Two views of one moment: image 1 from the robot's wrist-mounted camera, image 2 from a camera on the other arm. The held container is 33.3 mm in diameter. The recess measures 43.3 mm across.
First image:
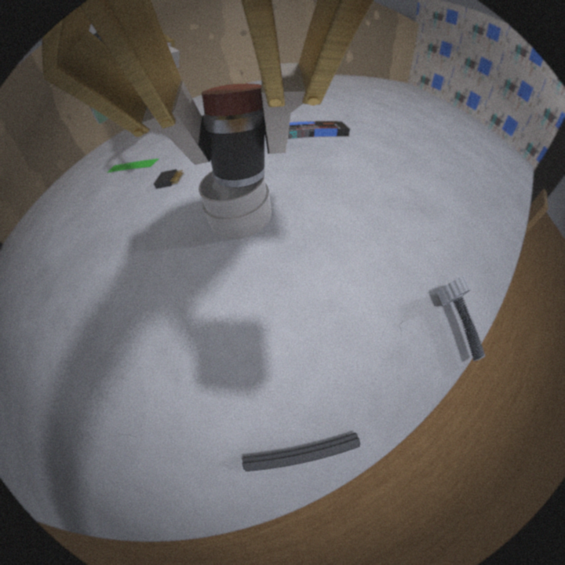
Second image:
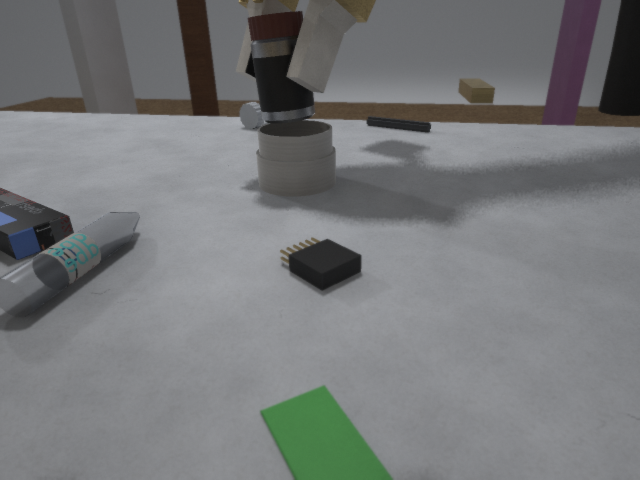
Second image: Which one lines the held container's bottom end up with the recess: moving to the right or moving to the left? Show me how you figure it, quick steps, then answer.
Lower end at (289, 118), recess at (294, 128)
Gap along the axis ≈ 4.5 mm
Pushed straight in, it lands at (289, 125)
Its miss has a component of 5.1 px to the left
Scale that way ≈ 1.61 px/mm
Offset = 5.1 / 1.61 = 3.2 mm
Answer: right
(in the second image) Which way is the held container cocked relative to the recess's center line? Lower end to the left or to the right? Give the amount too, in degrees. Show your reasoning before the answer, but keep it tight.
Lower end at (289, 118)
50 mm back along its center line: (277, 31)
If it were straight, that would be at (284, 30)
The difference has a component of 7.1 px to the left
At about 1.73 px/mm, that's 7.1 / 1.73 = 4.1 mm
Its rear end leans asin(4.1 / 50) = 5° that way, so its lower end points to the right
Answer: right, 5°
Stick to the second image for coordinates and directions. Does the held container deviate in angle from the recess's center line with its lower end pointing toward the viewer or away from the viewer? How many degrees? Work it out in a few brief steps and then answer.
If it were straight, the held container would be seen about 78° from end-on
It's seen about 81° from end-on
Its rear end leans 81 - 78 = 3° away from the viewer, so its lower end points toward the viewer
Answer: toward, 3°
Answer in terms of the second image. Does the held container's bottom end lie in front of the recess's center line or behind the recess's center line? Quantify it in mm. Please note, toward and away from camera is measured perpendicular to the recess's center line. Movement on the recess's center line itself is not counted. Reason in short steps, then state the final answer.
The second image: lower end at (289, 118), recess at (294, 128)
The first image: lower end at (239, 175), recess at (230, 179)
Let g be the gap along the axis, d the offset away from the second image's camera, and s the offset to the right in the second image
s ≈ -3.2 mm
In the second image it looks 5.9 mm out along the axis: 0.98 g + 0.22 d = 5.9
In the first image it looks 1.5 mm out along the axis: 0.83 g - 0.47 d - 0.3 s = 1.5
Solving: g = 4.5 mm, d = 6.8 mm
Answer: behind, 6.8 mm
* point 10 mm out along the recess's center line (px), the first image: (227, 167)
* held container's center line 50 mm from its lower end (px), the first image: (233, 102)
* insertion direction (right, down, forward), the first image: [0.04, 0.44, 0.89]
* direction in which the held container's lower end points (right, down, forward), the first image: [-0.05, 0.47, 0.88]
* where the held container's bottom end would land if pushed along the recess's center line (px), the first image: (240, 180)
